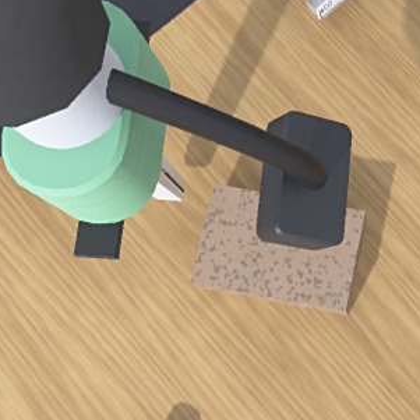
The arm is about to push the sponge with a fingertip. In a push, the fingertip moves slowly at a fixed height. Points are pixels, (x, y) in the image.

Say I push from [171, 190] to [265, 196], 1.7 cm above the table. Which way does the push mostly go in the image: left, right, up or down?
right

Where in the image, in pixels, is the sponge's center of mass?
[281, 249]

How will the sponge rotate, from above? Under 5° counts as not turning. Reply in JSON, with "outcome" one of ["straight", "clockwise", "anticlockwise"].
{"outcome": "clockwise"}
